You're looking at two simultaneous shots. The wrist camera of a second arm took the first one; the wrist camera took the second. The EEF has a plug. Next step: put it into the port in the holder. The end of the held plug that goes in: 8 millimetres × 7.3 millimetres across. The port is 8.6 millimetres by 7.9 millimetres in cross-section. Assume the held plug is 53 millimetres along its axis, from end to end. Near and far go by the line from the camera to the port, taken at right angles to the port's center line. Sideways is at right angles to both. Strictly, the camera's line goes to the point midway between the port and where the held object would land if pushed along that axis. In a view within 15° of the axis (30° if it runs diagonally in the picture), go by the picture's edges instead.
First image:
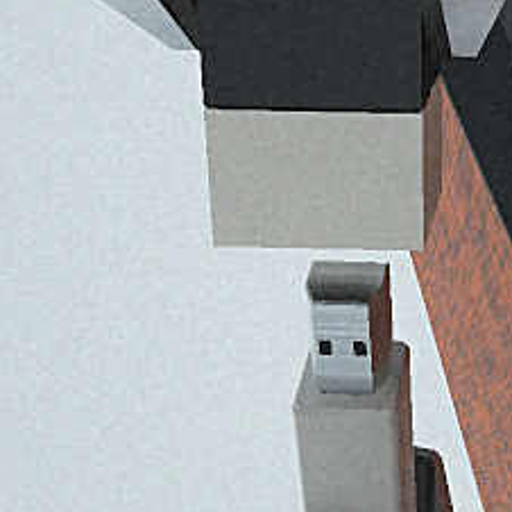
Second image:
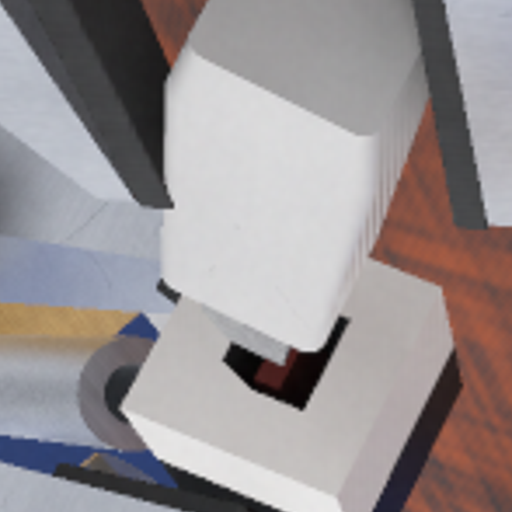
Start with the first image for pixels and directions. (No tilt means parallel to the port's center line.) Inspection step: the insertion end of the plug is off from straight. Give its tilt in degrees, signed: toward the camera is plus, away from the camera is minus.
14°

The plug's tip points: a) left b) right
a

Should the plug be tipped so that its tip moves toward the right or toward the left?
Its tip should move toward the right.

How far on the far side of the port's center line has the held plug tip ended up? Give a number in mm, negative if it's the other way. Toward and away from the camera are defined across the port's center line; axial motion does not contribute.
-1.2
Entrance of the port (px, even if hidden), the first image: (335, 216)
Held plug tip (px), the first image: (345, 280)
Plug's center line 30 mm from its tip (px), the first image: (361, 494)
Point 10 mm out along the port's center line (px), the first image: (339, 308)
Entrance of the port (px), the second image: (282, 346)
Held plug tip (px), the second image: (261, 301)
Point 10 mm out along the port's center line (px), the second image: (261, 298)
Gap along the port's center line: 6.5 mm
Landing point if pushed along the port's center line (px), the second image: (275, 332)
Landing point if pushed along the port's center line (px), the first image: (343, 219)
